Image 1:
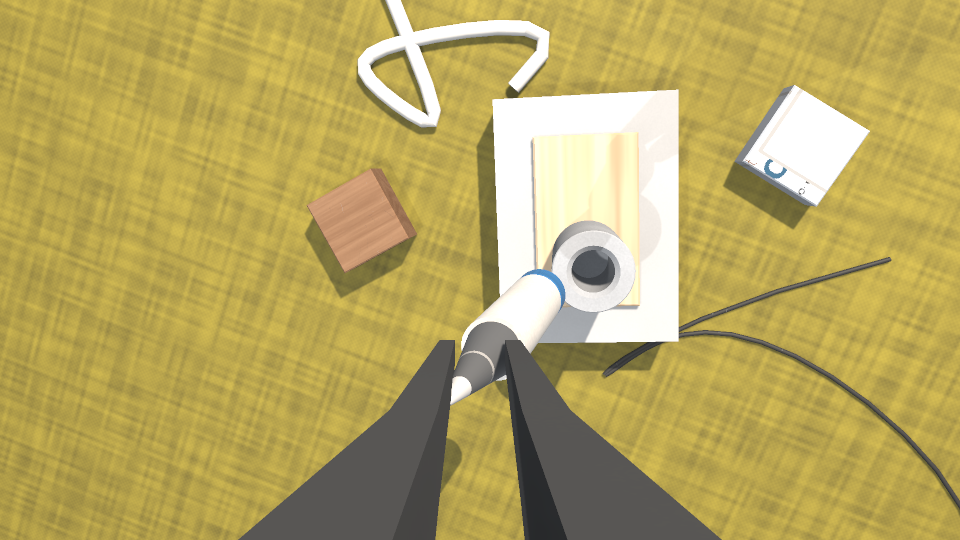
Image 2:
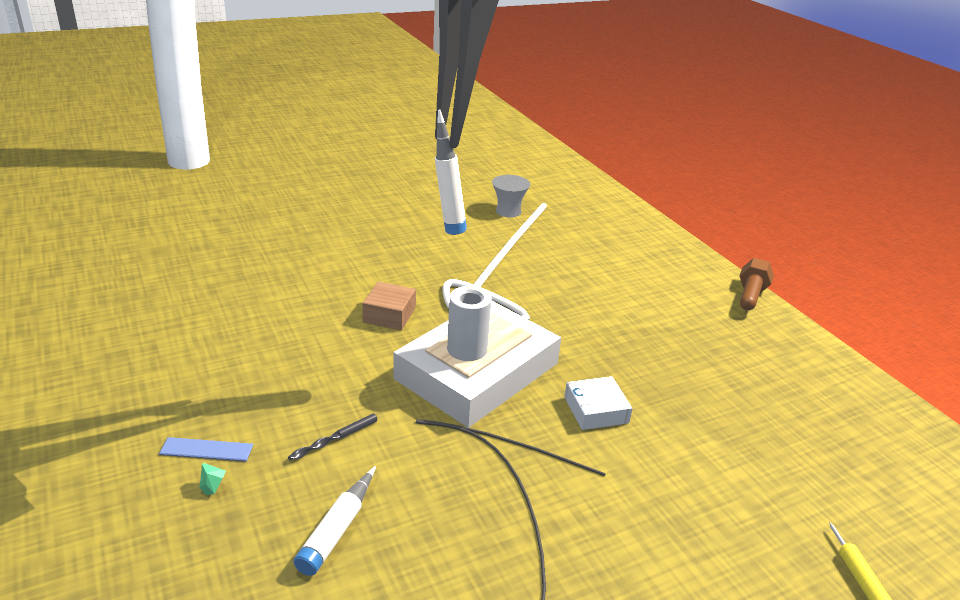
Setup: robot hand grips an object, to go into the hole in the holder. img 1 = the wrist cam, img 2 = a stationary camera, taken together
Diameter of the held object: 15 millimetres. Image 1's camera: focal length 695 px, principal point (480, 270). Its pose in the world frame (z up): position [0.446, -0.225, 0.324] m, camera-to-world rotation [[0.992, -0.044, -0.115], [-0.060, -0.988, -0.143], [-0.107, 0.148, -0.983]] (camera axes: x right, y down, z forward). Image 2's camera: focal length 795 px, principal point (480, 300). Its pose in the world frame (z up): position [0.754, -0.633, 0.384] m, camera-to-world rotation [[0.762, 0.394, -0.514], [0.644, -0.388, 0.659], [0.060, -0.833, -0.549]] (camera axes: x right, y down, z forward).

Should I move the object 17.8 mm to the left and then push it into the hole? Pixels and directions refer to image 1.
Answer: Not yet. That move goes the wrong way. Swing the object's back end 10° to the right and 4° toward the top of the picture, pivoting on its leading end. Move the object 17.8 mm to the right. Then slide it straight in.
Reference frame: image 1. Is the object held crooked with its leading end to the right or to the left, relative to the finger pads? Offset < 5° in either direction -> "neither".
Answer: right
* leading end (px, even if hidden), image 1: (540, 293)
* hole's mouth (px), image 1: (593, 272)
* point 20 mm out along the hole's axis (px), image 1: (596, 281)
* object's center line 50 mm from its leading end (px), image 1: (497, 344)
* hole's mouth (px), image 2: (470, 296)
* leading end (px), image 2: (456, 230)
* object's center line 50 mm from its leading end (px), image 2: (446, 162)
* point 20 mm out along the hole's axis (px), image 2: (472, 272)
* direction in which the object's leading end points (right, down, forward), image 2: [0.11, 0.87, 0.48]
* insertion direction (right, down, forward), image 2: [-0.06, 0.83, 0.55]
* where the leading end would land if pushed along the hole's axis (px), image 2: (453, 286)
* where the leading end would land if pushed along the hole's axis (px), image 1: (543, 270)
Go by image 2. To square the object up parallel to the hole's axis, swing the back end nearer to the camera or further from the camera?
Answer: nearer
